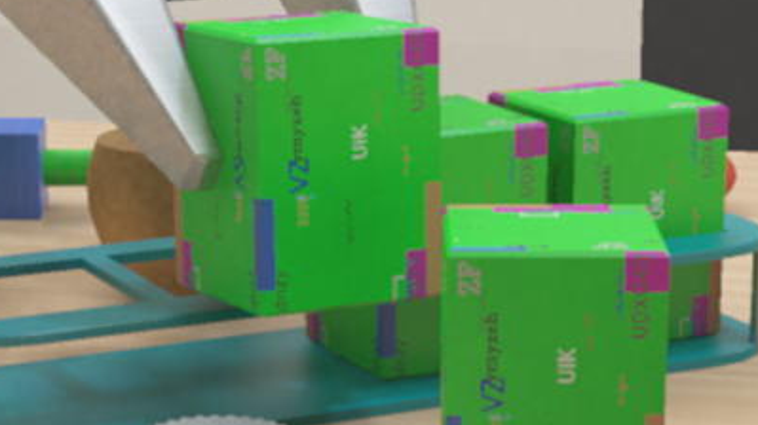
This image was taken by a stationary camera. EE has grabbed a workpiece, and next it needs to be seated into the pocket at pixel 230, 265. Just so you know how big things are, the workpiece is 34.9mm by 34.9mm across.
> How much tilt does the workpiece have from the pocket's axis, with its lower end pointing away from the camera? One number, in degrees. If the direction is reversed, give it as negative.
-3
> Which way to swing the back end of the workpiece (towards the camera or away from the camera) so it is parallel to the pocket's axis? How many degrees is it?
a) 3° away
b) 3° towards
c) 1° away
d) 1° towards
b
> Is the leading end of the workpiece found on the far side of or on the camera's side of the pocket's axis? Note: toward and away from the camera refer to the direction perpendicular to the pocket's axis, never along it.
Camera's side
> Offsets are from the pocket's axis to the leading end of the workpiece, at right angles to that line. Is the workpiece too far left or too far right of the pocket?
right
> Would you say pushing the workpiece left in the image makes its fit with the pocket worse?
No
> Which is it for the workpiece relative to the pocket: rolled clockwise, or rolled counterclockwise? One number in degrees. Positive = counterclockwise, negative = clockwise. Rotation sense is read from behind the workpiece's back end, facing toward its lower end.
2
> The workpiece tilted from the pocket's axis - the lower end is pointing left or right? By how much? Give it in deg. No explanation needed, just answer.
Right, 1°
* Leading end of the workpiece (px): (307, 291)
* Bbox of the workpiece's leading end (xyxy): [183, 267, 435, 318]
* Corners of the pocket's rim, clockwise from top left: (104, 255), (278, 236), (359, 275), (177, 297)
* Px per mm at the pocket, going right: 5.3
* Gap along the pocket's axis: 2.9 mm
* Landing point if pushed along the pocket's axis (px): (307, 307)
